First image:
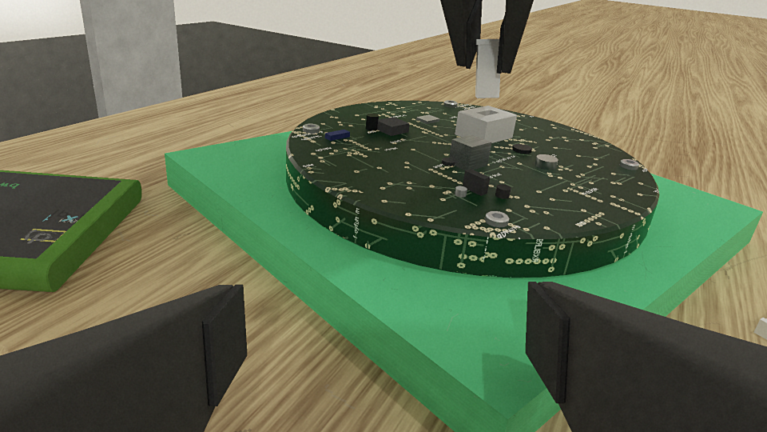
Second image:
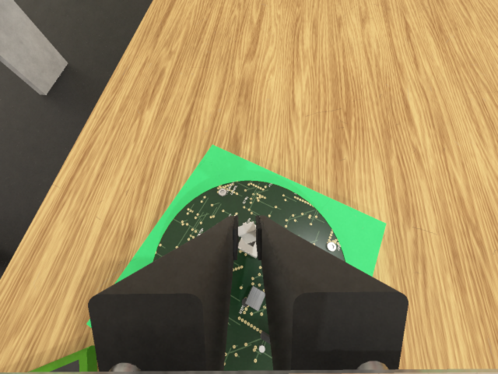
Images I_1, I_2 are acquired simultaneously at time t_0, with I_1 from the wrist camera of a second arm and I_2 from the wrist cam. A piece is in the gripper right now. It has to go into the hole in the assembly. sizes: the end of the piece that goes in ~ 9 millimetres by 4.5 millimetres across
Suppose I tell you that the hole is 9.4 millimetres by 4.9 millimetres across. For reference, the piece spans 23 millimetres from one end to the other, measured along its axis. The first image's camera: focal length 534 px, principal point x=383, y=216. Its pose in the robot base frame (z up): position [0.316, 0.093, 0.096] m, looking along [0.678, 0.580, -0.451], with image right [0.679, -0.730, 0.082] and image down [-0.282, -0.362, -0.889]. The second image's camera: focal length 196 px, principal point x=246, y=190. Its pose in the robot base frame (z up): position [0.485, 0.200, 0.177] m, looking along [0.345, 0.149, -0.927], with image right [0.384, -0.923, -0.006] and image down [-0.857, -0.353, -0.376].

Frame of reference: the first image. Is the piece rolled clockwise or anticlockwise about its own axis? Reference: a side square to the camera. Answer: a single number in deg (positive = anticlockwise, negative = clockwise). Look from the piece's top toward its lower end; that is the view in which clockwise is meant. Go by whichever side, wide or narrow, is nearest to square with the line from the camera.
9
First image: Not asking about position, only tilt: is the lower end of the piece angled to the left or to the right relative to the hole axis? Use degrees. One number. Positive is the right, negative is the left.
8
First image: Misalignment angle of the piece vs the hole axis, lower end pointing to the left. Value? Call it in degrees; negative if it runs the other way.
-8
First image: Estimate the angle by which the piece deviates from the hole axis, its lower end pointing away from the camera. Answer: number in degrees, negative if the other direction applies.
-7
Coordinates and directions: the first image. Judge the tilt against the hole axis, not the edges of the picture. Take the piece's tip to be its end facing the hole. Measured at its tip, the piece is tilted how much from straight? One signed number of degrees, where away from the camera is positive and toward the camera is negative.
-7°
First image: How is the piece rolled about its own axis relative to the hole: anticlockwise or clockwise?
Clockwise
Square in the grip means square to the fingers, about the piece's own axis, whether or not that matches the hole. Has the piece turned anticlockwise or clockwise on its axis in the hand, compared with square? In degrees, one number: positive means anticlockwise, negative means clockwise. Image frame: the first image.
17
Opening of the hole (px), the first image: x=487, y=112
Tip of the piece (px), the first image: x=487, y=97
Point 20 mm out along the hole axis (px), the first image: x=496, y=63
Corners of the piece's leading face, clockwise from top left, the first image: x=475, y=97, x=497, y=96, x=499, y=97, x=476, y=98
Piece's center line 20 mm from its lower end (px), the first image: x=488, y=45
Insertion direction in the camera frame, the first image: [-0.08, 0.89, 0.45]
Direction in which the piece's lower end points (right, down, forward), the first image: [0.02, 0.95, 0.31]
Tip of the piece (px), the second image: x=251, y=238
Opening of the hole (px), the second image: x=253, y=239
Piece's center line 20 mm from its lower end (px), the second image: x=246, y=229
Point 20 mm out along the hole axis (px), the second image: x=253, y=234
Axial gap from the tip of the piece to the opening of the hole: 6.2 mm
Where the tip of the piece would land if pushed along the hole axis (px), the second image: x=251, y=240
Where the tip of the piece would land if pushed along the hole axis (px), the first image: x=484, y=112
